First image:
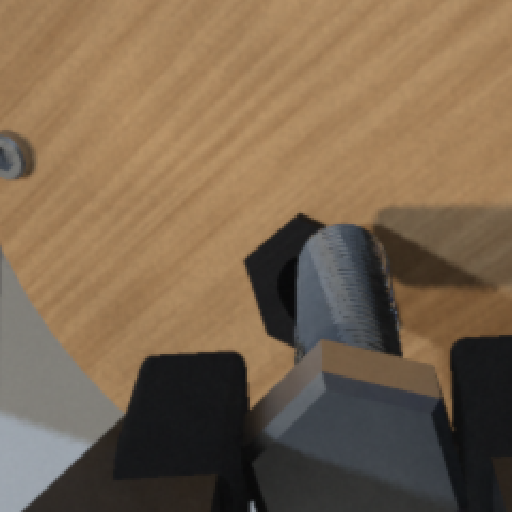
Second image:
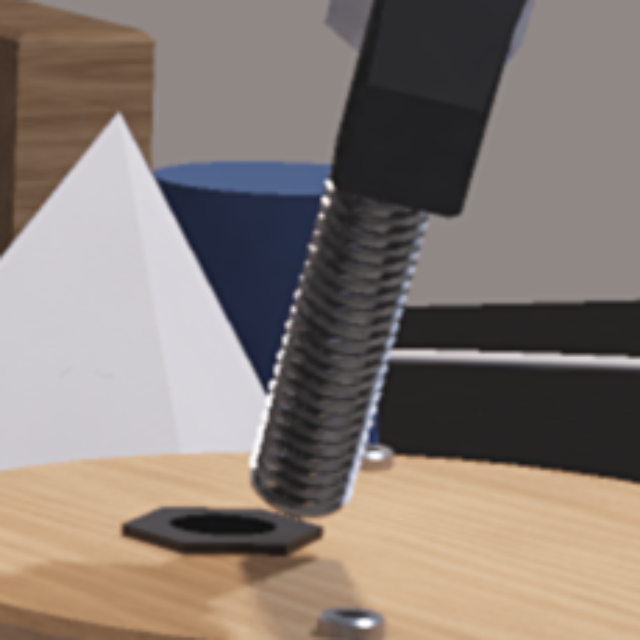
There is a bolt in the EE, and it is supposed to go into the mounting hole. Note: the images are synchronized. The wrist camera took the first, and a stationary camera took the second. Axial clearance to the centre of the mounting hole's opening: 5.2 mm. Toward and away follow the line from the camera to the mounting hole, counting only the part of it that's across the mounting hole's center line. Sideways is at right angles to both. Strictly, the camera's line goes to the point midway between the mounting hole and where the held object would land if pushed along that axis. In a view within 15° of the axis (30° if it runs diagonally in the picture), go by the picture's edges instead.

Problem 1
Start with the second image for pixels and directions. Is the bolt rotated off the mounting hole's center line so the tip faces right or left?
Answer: Left

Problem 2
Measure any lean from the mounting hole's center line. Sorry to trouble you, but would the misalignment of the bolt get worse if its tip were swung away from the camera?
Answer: Yes

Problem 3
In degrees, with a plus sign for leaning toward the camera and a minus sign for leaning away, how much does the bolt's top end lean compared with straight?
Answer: +27.8°

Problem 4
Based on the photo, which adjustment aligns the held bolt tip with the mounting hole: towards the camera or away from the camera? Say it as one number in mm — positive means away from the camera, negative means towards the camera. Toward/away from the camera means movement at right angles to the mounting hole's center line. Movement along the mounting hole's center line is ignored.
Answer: 6.7

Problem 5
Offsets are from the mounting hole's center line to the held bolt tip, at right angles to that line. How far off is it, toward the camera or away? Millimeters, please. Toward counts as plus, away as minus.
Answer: +6.7 mm

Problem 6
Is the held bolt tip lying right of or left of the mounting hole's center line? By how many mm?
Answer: Right, 7.0 mm

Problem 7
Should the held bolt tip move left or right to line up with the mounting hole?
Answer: Left
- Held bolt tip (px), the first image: [343, 265]
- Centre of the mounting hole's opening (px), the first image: [317, 295]
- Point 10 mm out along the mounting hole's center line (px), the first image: [277, 337]
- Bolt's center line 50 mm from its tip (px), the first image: [352, 433]
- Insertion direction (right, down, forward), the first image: [0.40, -0.45, 0.80]
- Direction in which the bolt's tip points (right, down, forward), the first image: [-0.05, -0.27, 0.96]
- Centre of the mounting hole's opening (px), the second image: [222, 524]
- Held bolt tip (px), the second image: [298, 487]
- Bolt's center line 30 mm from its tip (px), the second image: [368, 234]
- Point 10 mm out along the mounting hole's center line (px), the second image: [226, 421]
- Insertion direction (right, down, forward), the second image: [-0.03, 1.00, 0.06]
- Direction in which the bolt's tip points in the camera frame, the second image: [-0.17, 0.83, 0.52]
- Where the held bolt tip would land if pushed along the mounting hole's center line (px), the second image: [296, 542]
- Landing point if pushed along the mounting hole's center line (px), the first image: [363, 245]

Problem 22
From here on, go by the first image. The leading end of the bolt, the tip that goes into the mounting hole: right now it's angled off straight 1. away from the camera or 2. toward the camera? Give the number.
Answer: 1
